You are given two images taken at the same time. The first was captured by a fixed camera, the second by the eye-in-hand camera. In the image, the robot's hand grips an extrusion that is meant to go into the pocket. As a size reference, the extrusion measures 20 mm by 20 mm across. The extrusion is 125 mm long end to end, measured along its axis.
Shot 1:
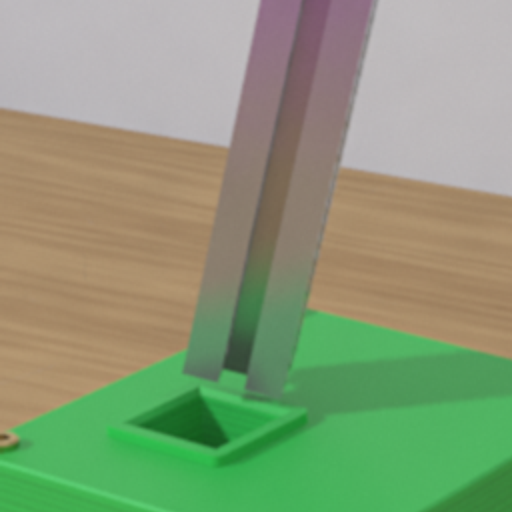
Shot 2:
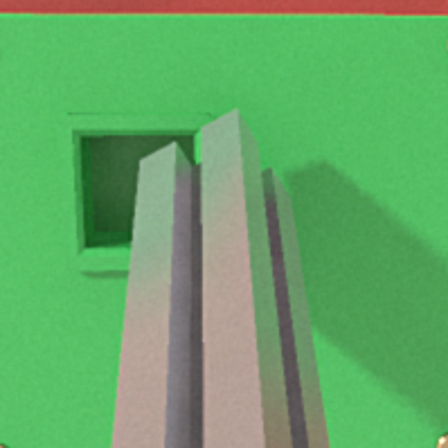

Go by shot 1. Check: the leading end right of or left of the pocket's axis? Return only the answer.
right

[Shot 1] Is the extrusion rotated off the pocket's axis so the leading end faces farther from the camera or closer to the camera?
farther

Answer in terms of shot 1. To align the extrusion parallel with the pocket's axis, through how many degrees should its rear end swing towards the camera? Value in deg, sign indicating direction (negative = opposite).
-10

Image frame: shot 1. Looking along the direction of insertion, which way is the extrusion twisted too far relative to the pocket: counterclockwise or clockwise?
counterclockwise

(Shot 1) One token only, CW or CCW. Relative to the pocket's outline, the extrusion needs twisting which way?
CW

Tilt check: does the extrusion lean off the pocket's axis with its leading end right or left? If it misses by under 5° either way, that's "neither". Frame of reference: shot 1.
left

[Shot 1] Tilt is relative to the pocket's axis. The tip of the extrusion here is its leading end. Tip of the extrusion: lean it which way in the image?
Right

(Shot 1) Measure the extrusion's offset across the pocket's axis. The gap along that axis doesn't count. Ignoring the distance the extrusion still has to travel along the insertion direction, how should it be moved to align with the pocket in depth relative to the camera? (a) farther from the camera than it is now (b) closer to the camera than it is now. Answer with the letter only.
b

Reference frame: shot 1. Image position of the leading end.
(240, 362)

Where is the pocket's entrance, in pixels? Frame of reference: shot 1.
(207, 416)

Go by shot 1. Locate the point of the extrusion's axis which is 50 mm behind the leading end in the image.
(288, 144)

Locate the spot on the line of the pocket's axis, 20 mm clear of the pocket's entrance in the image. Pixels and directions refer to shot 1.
(203, 322)

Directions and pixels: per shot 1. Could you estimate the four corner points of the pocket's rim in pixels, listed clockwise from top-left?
(131, 422), (200, 389), (283, 411), (215, 446)

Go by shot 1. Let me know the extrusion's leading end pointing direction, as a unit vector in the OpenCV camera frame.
[-0.26, 0.82, 0.50]

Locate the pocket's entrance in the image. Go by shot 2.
(138, 193)

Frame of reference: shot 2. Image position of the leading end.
(216, 179)

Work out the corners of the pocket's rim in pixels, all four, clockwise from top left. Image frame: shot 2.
(78, 136), (194, 135), (197, 248), (84, 249)

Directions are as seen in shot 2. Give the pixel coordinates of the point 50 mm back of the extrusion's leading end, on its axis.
(221, 313)

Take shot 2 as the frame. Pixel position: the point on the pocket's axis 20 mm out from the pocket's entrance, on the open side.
(131, 209)

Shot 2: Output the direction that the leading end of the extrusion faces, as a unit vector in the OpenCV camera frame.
[-0.09, -0.51, 0.86]

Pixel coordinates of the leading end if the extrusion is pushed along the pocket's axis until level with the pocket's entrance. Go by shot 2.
(216, 175)

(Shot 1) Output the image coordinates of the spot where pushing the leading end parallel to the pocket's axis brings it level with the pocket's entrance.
(241, 390)
